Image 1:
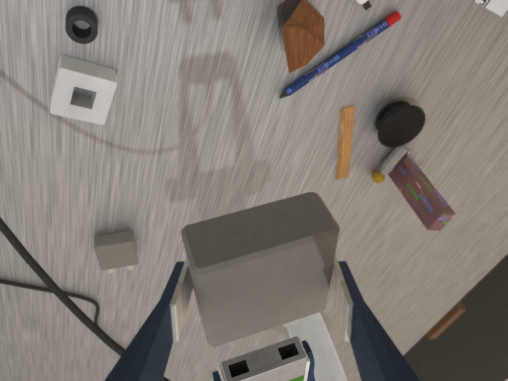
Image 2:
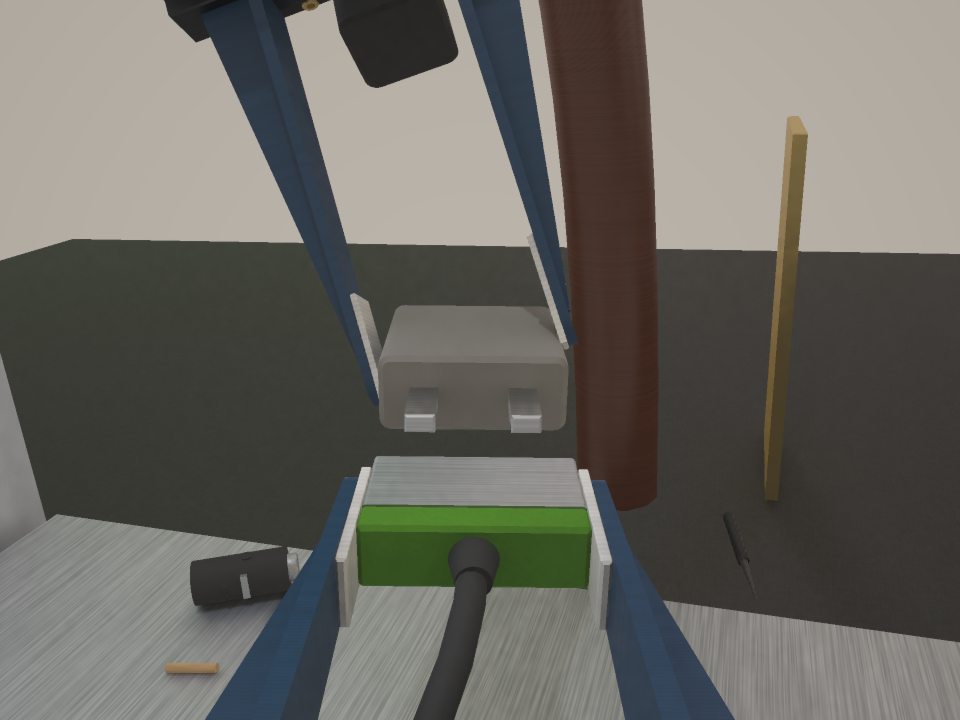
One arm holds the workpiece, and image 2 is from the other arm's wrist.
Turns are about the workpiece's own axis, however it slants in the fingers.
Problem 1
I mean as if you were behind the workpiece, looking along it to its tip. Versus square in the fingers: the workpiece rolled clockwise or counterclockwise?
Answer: counterclockwise

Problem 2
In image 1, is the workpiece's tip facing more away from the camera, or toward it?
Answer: away
